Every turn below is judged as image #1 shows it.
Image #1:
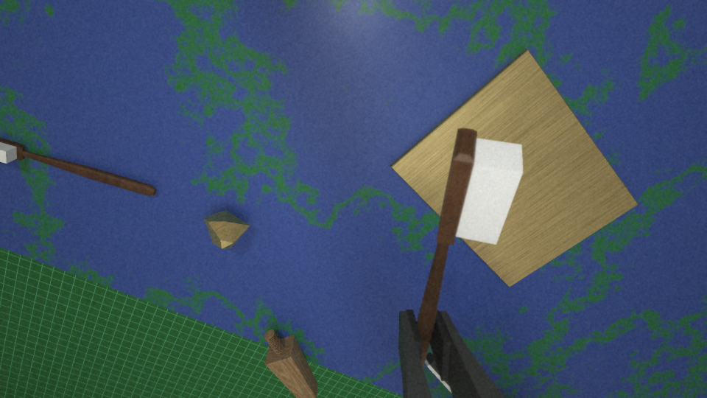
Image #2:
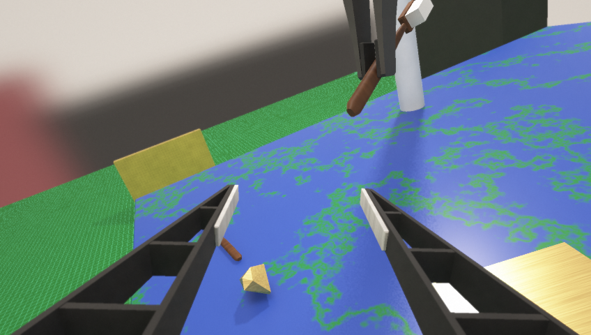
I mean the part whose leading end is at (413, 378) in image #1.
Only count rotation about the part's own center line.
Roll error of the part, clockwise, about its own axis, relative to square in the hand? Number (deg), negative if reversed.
15.9
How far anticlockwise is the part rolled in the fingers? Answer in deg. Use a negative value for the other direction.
-15.9
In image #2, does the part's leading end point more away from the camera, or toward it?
toward
